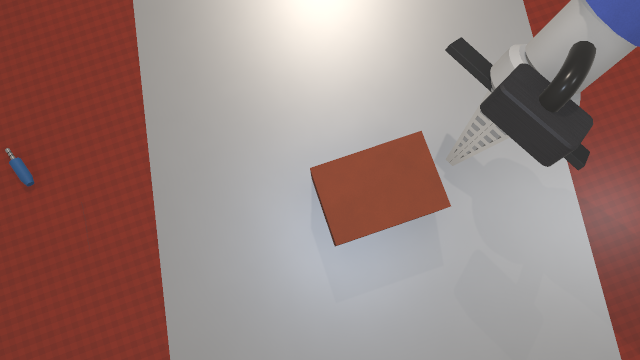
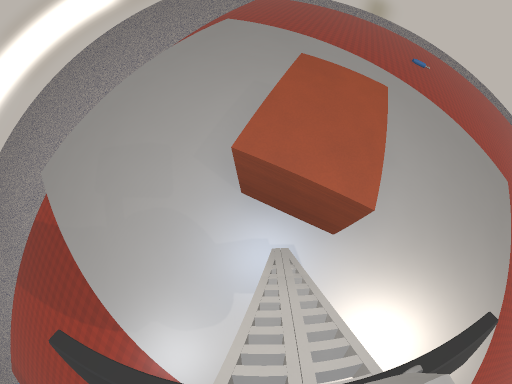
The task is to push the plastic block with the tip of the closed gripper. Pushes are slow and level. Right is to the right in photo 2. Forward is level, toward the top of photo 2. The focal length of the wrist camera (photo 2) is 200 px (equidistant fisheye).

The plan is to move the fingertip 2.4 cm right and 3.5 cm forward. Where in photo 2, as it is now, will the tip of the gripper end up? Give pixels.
(319, 190)

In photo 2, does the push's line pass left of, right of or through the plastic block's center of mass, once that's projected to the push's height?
Right of it

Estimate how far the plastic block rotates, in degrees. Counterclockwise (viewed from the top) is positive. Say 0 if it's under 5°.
9
